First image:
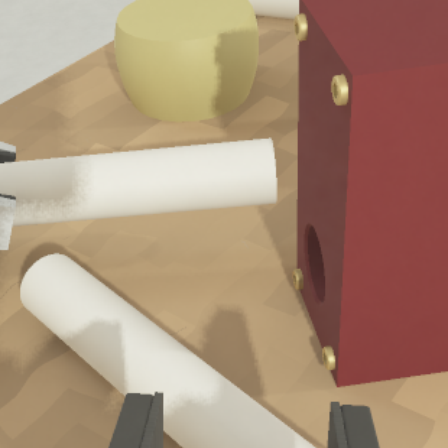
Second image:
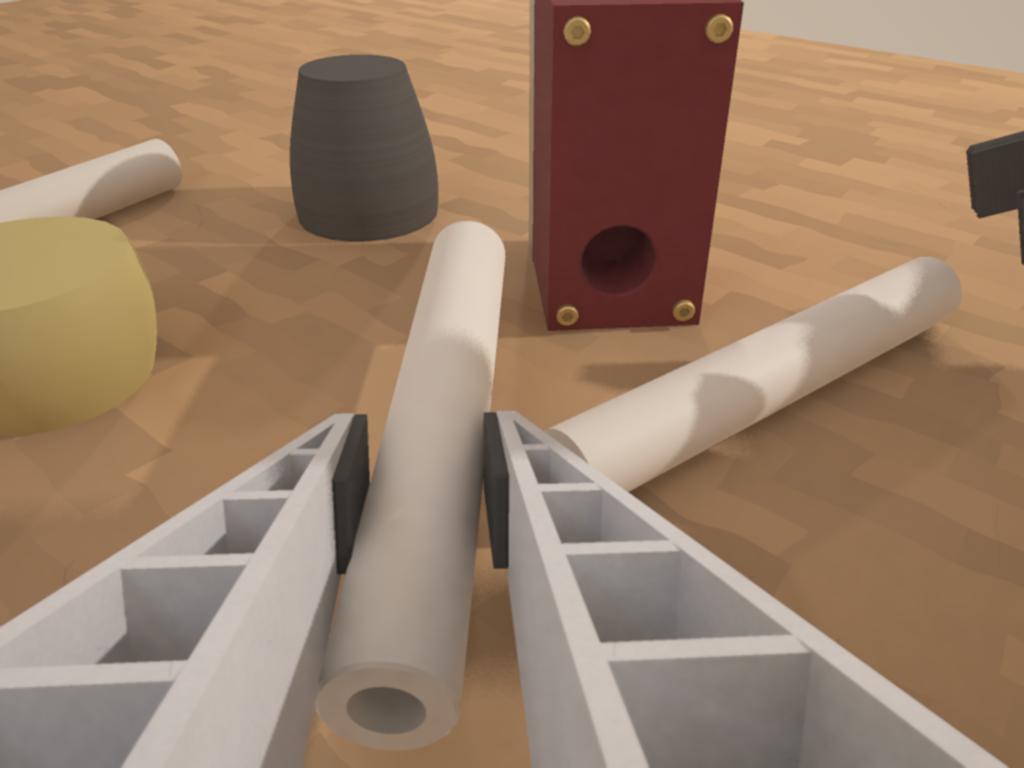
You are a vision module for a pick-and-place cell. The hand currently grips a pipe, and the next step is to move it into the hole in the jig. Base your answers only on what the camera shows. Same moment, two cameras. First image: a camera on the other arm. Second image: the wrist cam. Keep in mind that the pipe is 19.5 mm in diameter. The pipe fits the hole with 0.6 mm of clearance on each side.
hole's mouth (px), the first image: (314, 264)
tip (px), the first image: (273, 171)
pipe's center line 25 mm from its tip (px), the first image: (190, 178)
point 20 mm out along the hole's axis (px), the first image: (240, 275)
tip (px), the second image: (468, 254)
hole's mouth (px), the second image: (618, 261)
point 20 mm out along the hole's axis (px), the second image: (632, 296)
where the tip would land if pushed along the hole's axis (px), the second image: (468, 251)
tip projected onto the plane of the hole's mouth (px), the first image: (280, 170)

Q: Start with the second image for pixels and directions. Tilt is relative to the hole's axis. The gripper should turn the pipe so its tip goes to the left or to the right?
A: So the tip goes to the left.

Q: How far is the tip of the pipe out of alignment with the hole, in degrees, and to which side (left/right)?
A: 6 degrees, right

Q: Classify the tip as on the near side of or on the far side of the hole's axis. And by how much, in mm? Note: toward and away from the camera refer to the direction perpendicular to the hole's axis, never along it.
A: 14 mm to the near side

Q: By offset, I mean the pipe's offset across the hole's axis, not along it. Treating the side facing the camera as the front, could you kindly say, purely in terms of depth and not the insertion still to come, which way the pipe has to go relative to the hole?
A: Toward the back

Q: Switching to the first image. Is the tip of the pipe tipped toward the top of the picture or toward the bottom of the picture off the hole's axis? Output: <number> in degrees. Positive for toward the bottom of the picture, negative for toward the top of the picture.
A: 3

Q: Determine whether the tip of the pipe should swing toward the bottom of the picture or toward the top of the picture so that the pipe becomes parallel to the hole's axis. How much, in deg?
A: 3° up
